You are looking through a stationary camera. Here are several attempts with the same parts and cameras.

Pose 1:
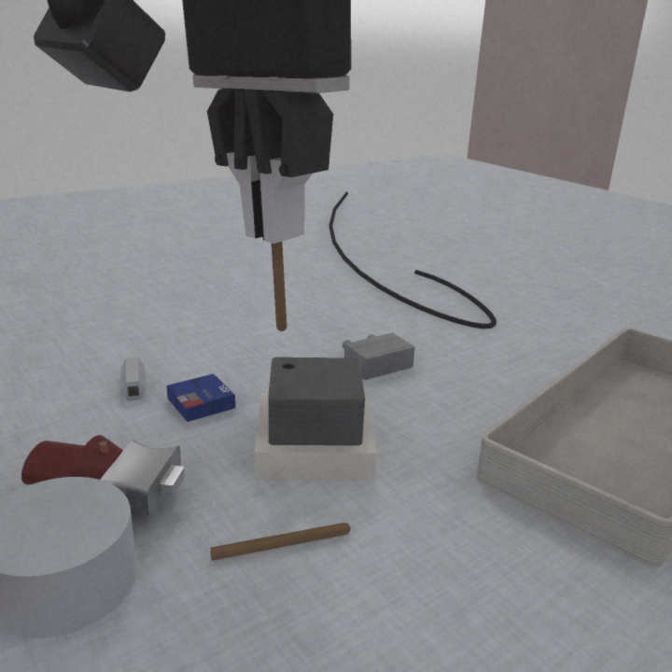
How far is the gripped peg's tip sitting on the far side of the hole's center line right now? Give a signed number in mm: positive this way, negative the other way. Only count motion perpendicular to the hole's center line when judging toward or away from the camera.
-3
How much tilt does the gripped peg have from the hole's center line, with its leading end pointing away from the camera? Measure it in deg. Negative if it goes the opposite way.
-1
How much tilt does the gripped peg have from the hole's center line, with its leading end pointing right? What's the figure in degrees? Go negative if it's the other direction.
3

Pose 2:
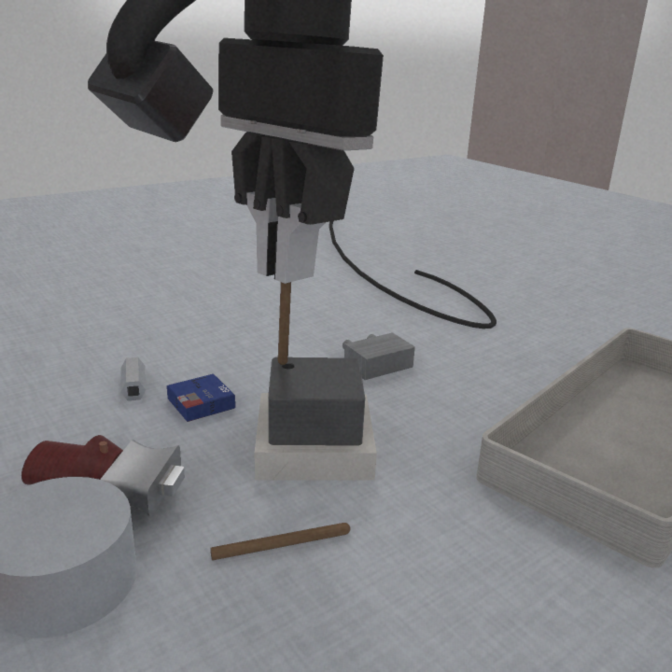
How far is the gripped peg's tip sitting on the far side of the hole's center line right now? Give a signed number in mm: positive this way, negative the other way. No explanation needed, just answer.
1
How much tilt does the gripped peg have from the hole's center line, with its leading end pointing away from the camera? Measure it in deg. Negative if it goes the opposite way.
-1
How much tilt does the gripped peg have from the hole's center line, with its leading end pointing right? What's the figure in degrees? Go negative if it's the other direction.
-2

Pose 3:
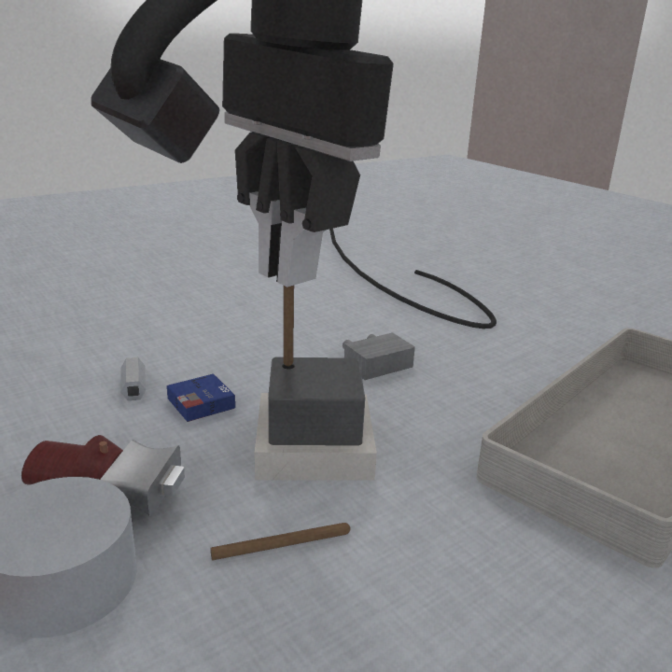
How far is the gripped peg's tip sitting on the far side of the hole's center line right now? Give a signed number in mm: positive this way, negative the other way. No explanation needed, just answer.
0
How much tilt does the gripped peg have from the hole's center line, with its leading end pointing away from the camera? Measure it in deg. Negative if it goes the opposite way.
0
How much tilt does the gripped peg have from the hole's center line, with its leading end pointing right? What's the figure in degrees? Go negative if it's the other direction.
0

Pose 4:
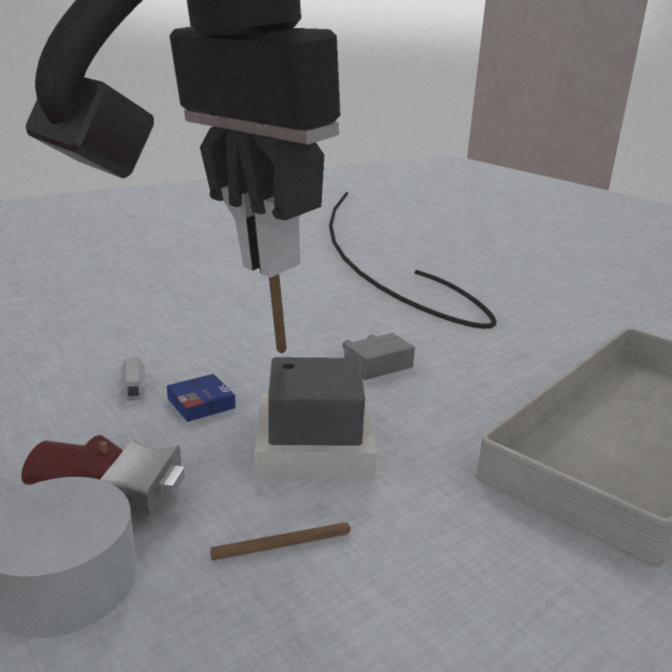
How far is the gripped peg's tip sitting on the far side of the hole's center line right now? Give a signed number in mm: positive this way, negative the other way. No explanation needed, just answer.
4
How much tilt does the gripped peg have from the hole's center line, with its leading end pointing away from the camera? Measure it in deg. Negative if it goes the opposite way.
5
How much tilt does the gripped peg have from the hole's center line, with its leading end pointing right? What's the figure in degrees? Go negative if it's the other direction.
5
